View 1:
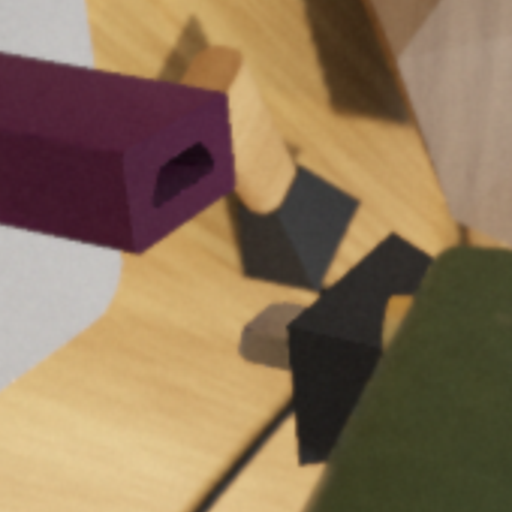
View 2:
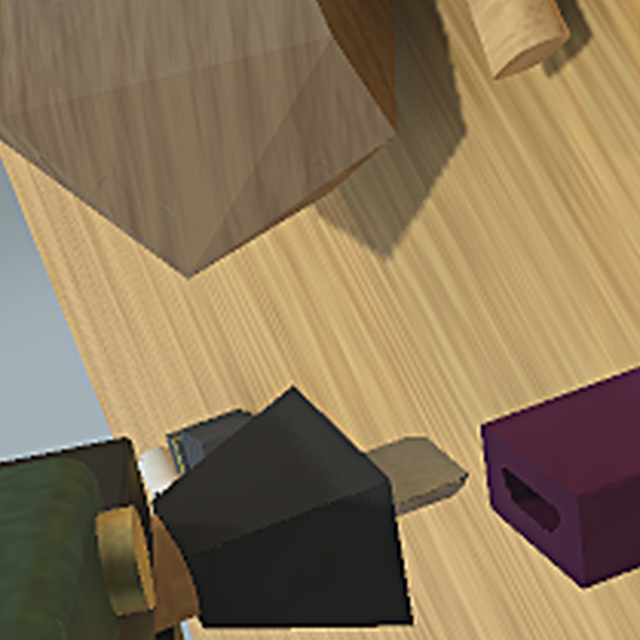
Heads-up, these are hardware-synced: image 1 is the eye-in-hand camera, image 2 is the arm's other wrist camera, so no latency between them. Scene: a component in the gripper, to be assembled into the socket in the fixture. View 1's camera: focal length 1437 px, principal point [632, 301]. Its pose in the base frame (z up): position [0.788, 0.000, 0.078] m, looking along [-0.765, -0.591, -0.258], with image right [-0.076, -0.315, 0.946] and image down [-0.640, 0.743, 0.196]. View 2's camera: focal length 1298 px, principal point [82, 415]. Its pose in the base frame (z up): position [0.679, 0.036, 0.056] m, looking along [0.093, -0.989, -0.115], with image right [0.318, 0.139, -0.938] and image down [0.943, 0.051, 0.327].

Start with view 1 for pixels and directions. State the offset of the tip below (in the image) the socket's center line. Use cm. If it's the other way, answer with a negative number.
+1.09
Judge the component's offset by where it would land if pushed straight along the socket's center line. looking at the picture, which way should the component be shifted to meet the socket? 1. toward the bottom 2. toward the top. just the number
2
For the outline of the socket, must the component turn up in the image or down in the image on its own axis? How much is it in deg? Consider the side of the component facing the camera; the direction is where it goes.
0°
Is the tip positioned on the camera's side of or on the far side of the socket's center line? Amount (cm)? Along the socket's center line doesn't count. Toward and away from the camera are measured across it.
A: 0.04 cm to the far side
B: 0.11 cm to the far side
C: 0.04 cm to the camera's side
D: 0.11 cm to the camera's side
B
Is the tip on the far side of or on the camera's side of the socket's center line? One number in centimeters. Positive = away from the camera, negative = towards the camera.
+0.11
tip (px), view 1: [258, 324]
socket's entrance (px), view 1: [183, 171]
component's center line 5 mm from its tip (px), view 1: [313, 337]
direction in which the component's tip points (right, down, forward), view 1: [-0.95, -0.20, 0.26]
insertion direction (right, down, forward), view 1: [-0.95, -0.20, 0.26]
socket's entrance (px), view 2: [530, 503]
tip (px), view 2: [447, 464]
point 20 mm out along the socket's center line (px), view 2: [310, 586]
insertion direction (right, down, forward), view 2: [0.94, -0.33, 0.11]
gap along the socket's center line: 0.90 cm
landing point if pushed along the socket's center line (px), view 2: [553, 425]
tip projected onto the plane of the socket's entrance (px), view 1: [162, 302]
